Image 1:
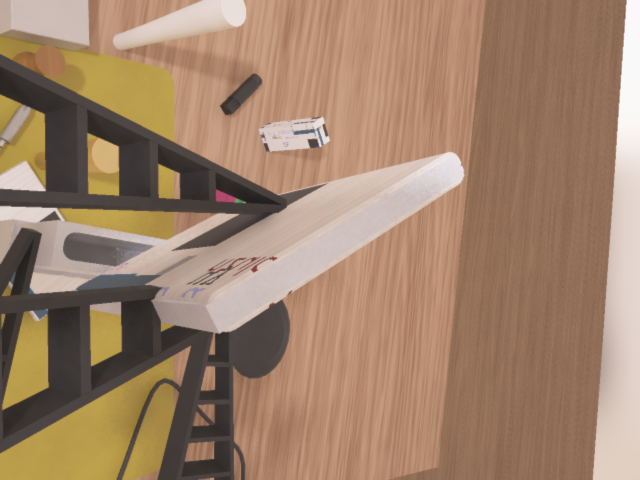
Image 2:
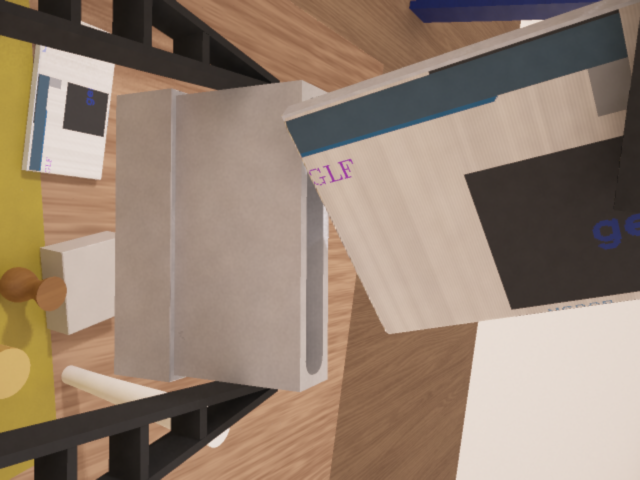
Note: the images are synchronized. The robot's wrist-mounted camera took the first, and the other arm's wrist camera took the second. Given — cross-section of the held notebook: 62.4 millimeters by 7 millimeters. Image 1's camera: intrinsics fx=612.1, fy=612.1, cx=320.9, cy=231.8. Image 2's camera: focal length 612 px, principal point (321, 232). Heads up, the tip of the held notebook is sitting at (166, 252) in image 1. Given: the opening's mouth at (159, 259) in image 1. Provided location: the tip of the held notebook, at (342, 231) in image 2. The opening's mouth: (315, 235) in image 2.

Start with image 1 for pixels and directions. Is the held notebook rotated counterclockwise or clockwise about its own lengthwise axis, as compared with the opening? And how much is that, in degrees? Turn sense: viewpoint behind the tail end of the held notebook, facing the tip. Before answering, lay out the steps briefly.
Across its tip, its midline runs from (162, 244) to (170, 260)
Matched to the opening, that would run from (167, 243) to (164, 261)
So it's rolled about 36° counterclockwise
Answer: 36° counterclockwise
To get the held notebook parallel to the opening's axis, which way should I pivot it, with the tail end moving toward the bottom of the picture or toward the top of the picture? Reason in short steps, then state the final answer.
Tip at (166, 252)
50 mm back along its center line: (228, 245)
If it were straight, that would be at (261, 252)
The difference has a component of 6.6 px toward the top of the picture
At about 3.81 px/mm, that's 6.6 / 3.81 = 1.7 mm
Its tail end leans asin(1.7 / 50) = 2° that way, so its tip points toward the bottom of the picture
Answer: down
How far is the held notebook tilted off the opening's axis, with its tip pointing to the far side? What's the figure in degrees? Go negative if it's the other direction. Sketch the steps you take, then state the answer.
If it were straight, the held notebook would be seen about 30° from end-on
It's seen about 18° from end-on
Its tail end leans 30 - 18 = 12° to the near side, so its tip points to the far side
Answer: 12
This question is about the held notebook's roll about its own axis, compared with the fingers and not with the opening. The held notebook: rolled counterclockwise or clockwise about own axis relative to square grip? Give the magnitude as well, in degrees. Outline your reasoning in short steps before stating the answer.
Across its tip, its midline runs from (162, 244) to (170, 260)
Square in the fingers, that would run from (165, 243) to (166, 261)
So it's rolled about 26° counterclockwise
Answer: 26° counterclockwise
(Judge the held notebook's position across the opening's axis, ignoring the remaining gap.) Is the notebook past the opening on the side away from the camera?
No
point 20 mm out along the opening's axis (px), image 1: (191, 260)
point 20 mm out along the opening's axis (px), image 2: (397, 236)
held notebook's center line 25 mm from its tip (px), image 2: (447, 207)
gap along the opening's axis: 6.0 mm
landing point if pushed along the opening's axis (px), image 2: (319, 230)
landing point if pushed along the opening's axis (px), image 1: (156, 252)
